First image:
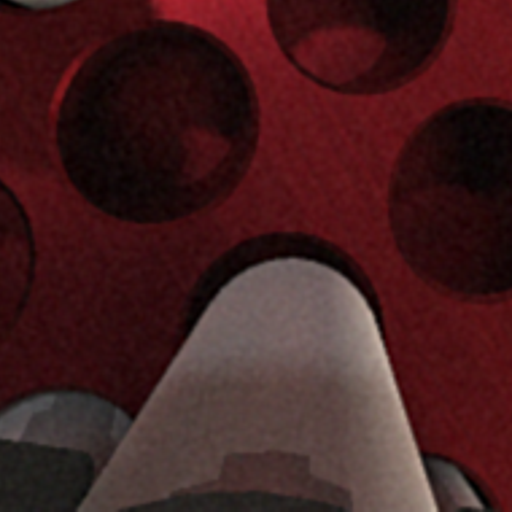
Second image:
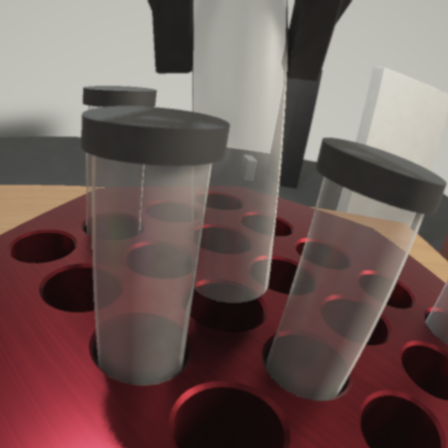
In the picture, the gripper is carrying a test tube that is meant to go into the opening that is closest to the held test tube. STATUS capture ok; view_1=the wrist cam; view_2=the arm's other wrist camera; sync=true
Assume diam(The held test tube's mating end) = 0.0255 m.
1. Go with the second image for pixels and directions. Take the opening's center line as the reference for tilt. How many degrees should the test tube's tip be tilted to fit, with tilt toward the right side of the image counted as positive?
-7°
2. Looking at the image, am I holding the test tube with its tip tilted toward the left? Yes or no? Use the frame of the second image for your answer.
No
